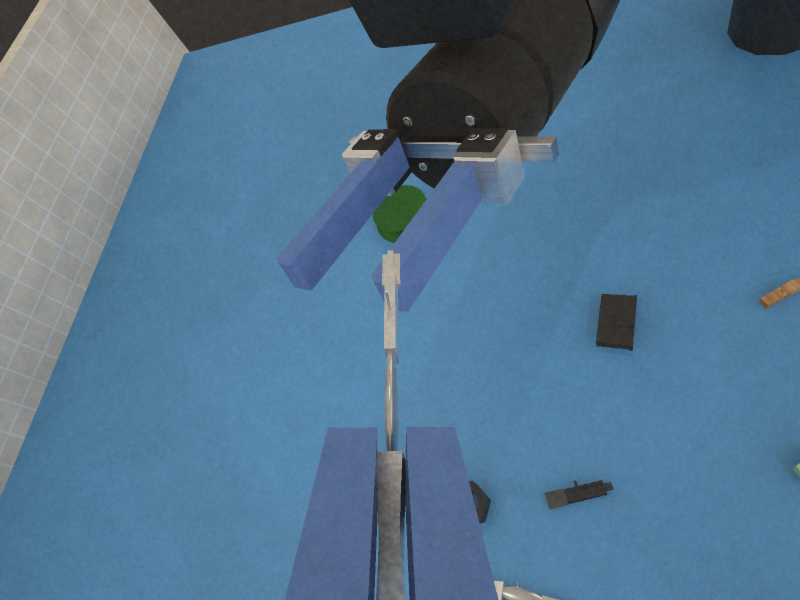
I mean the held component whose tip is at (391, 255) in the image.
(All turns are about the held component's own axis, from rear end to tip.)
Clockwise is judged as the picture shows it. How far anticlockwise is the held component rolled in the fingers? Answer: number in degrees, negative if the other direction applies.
7

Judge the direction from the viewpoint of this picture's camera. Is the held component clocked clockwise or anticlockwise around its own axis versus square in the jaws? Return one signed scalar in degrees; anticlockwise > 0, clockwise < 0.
7
